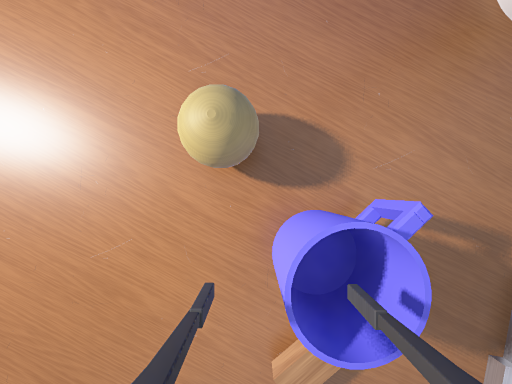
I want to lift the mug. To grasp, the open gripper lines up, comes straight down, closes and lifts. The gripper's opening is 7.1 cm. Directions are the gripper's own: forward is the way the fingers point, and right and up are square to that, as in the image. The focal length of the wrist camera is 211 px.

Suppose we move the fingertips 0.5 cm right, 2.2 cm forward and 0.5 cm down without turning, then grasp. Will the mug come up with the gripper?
Yes.

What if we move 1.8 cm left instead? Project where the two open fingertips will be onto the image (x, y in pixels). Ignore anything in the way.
(179, 289) and (312, 291)
